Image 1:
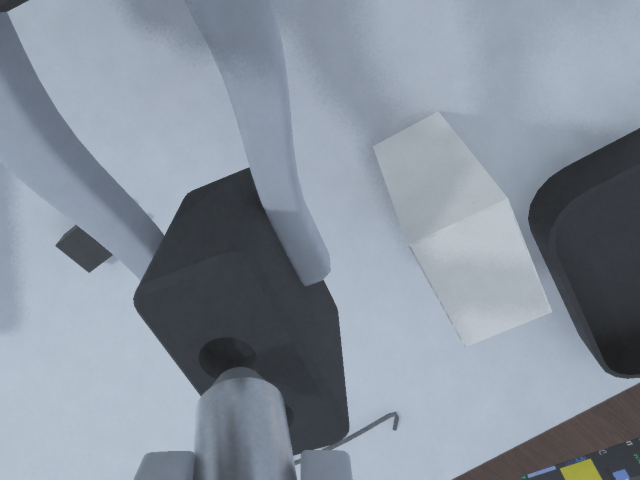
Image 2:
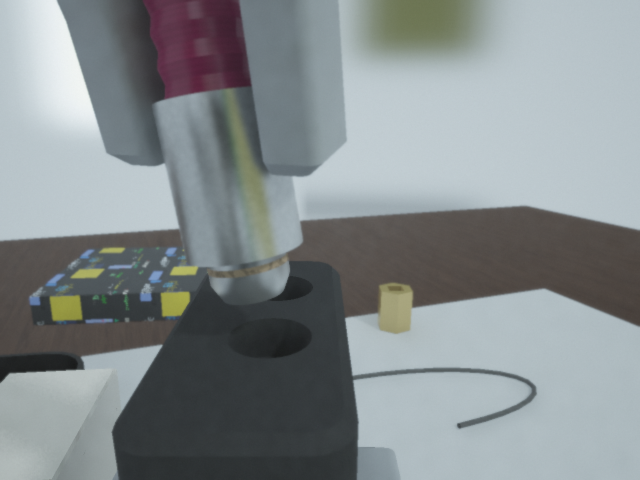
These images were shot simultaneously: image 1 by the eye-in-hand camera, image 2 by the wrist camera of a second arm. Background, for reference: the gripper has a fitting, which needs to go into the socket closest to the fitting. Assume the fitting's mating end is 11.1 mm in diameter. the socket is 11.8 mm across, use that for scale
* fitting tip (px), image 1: (238, 383)
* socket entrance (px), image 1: (228, 360)
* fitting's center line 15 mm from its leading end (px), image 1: (243, 450)
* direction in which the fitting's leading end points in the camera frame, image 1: [-0.19, -0.49, 0.85]
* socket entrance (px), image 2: (269, 336)
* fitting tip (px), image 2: (253, 293)
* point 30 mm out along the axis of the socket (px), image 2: (262, 113)
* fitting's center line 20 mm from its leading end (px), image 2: (226, 148)
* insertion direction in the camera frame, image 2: [0.00, 0.96, 0.30]
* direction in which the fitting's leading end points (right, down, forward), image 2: [0.15, 0.96, 0.23]
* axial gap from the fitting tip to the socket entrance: 6 mm
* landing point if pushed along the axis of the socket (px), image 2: (255, 331)
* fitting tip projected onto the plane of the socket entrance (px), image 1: (241, 362)
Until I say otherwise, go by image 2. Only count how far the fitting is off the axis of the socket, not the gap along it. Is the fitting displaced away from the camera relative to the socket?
Yes
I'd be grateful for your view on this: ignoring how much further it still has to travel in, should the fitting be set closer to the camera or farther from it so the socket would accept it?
closer
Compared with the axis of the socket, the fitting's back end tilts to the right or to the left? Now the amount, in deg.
8° left
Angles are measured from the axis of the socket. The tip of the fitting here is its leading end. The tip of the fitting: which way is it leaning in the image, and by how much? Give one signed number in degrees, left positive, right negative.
-8°
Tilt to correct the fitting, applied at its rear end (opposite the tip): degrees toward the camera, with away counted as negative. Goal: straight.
5°
